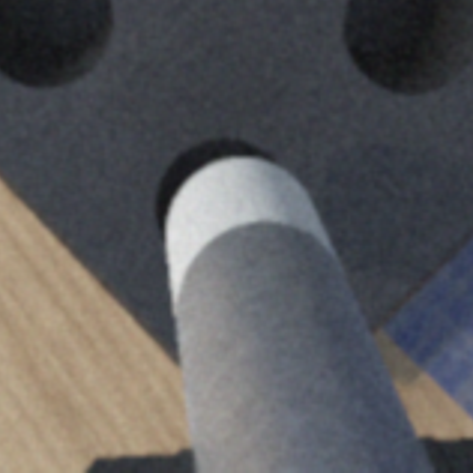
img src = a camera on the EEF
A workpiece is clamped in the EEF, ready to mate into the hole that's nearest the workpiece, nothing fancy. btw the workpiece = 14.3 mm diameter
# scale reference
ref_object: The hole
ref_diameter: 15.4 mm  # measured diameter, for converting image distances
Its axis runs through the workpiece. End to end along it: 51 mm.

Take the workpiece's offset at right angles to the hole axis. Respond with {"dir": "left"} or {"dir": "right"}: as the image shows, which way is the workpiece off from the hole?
{"dir": "right"}
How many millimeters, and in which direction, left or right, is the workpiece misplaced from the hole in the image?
1 mm, right
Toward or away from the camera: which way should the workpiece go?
Away from the camera
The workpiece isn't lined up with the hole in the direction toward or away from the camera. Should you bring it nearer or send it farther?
Farther
